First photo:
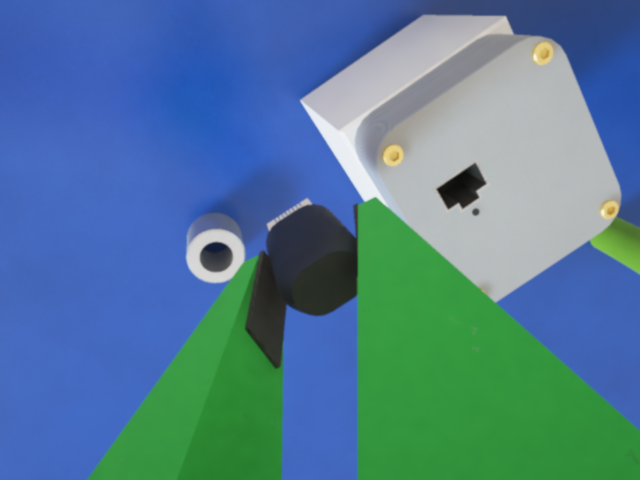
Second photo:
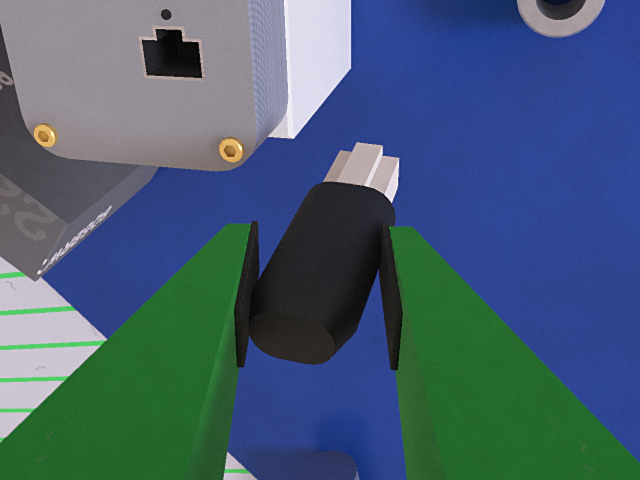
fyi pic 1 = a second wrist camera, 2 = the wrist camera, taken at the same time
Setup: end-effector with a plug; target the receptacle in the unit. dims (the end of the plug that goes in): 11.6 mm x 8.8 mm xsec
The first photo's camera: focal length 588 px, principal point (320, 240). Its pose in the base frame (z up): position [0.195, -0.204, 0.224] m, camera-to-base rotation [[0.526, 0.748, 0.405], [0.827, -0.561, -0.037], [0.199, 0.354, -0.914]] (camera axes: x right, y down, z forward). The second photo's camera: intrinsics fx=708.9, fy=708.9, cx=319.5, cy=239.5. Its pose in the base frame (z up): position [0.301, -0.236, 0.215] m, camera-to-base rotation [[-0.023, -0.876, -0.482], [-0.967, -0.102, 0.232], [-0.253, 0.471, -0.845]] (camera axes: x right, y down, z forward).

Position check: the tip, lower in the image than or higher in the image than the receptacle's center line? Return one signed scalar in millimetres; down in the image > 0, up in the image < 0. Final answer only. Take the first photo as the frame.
6
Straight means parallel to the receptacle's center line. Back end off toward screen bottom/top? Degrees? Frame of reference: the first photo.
Toward screen top, 7°
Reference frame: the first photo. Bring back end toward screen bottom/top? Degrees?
Toward screen bottom, 7°
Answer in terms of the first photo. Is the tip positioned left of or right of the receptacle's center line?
Left
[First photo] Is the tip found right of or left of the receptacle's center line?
Left
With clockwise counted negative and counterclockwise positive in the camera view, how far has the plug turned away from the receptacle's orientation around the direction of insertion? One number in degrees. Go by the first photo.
-2°
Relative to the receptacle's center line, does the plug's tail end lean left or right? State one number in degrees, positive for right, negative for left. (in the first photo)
-2
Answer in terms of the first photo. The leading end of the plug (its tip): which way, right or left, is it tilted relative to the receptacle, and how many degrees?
Right, 2°
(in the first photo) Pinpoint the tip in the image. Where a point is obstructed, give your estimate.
(294, 222)
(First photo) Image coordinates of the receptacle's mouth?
(461, 186)
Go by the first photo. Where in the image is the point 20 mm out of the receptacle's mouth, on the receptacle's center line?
(498, 210)
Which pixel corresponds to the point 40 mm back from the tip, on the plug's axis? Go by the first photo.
(320, 268)
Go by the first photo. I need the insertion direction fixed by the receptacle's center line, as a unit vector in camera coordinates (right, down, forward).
[-0.20, -0.35, 0.91]
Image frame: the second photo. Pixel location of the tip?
(369, 168)
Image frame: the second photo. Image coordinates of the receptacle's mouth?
(172, 58)
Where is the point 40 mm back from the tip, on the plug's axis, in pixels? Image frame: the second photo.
(308, 299)
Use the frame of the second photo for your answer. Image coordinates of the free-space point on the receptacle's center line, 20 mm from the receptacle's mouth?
(122, 88)
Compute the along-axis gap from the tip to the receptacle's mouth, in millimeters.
3 mm
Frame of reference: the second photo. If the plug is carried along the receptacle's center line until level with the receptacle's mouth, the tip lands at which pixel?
(371, 163)
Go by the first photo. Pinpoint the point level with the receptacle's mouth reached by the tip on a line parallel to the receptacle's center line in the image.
(292, 218)
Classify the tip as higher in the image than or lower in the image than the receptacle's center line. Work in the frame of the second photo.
Lower
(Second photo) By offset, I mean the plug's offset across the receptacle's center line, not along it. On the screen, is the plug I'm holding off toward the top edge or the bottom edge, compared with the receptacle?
bottom
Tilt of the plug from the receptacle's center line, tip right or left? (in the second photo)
Right
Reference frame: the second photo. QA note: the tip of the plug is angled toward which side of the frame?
Right
